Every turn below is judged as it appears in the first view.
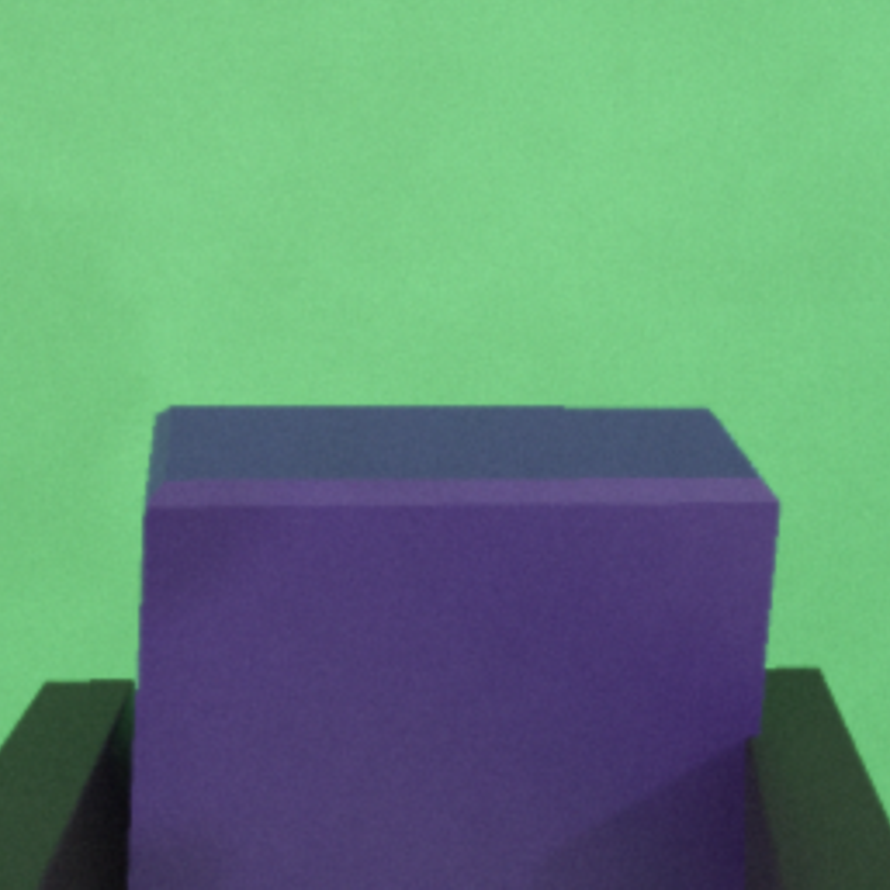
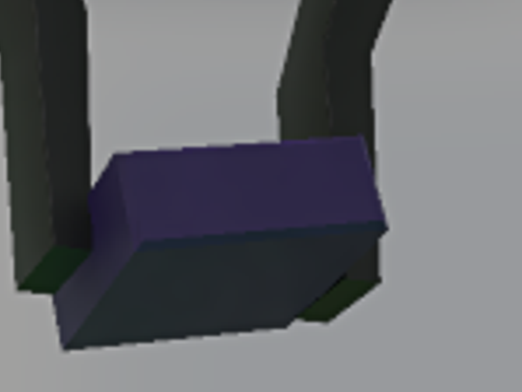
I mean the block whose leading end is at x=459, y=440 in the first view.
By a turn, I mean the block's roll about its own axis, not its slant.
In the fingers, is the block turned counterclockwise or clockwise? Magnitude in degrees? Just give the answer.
Counterclockwise, 10 degrees
